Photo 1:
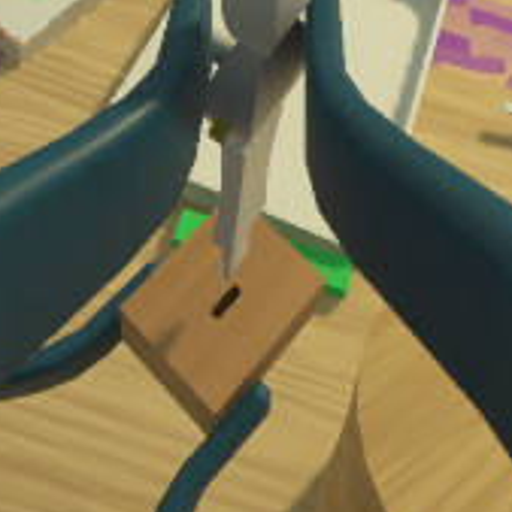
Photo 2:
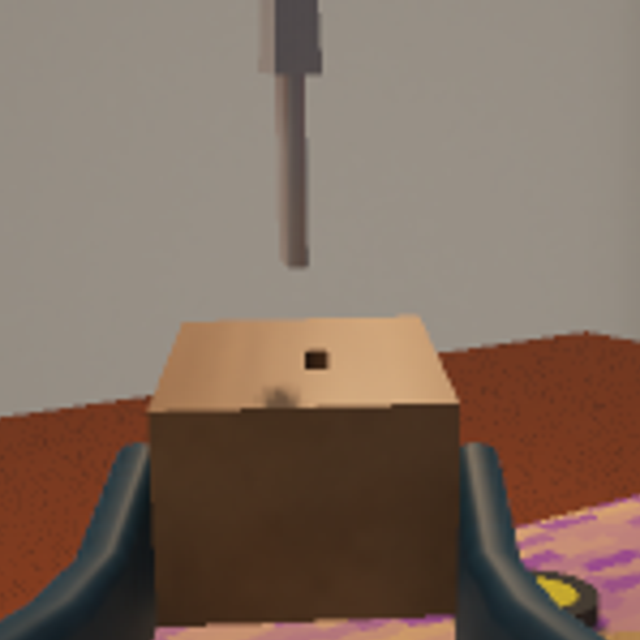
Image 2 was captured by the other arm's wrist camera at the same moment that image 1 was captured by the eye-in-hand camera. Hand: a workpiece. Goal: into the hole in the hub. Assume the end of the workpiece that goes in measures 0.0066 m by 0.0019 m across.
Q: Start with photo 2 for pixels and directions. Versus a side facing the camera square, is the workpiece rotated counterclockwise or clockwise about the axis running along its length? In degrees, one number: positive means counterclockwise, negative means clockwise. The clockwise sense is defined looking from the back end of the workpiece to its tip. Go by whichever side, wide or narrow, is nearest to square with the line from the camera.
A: 9.1
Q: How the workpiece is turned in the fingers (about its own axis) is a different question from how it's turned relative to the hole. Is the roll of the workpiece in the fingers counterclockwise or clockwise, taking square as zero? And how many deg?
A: 30.6 degrees clockwise
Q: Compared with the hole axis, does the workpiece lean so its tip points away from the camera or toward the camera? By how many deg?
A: 0.0 degrees
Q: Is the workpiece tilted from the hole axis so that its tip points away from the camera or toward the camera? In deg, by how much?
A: 0.0 degrees
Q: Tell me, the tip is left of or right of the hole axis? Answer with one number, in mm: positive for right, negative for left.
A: -2
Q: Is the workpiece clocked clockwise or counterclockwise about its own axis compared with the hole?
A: counterclockwise
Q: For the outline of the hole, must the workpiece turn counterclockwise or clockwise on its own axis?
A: clockwise
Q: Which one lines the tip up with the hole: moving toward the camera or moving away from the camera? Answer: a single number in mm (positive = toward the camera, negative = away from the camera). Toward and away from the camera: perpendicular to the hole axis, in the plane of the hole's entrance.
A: 3
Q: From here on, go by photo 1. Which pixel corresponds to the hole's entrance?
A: (226, 301)
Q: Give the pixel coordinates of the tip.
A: (233, 263)
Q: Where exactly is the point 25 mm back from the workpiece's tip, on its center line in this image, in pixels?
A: (242, 199)
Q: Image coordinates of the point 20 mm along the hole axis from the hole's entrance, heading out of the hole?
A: (232, 257)
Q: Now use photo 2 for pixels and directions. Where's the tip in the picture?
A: (293, 262)
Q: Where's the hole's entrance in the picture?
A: (316, 359)
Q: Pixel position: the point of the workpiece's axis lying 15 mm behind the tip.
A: (289, 93)
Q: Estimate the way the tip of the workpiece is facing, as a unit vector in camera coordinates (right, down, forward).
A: [0.01, 0.98, 0.19]
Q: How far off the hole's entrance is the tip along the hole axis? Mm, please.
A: 8 mm
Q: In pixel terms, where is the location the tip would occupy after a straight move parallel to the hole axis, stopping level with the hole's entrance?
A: (295, 350)
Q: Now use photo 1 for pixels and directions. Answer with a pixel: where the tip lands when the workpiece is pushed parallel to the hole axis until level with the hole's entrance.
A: (230, 280)
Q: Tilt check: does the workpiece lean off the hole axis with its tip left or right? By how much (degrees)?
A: 0.0 degrees
